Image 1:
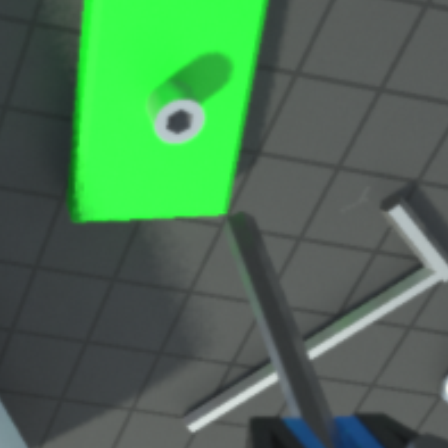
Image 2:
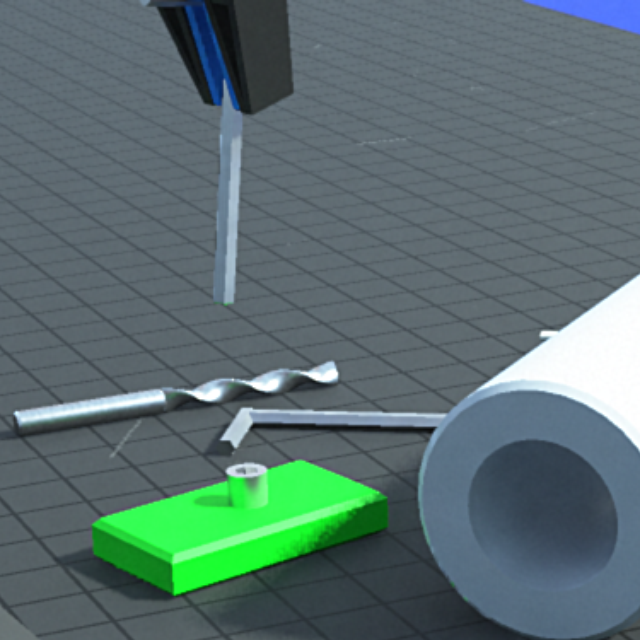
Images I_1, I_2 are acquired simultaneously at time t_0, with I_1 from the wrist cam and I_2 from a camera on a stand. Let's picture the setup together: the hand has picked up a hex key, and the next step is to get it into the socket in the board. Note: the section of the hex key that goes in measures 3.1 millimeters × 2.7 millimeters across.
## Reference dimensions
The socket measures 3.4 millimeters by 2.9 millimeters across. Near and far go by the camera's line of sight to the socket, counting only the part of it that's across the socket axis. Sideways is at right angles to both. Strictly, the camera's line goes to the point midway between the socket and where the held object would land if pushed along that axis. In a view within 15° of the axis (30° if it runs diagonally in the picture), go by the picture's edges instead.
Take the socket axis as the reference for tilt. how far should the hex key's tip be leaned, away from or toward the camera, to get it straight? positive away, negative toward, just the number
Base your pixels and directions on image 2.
+4°
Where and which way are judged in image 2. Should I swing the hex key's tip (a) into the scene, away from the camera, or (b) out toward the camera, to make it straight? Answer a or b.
a
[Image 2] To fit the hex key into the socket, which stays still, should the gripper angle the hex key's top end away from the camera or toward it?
Angle the top end 4 degrees toward the camera.
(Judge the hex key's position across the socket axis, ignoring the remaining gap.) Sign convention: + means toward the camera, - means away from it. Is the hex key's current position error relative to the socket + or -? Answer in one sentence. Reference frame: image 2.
The error is +.
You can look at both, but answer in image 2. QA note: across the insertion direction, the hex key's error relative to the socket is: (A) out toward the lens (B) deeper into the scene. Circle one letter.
A
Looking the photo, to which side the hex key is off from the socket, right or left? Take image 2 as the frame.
Left
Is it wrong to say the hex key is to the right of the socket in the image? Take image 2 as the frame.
Yes
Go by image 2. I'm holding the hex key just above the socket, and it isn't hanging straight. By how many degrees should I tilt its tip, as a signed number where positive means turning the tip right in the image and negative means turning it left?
5°
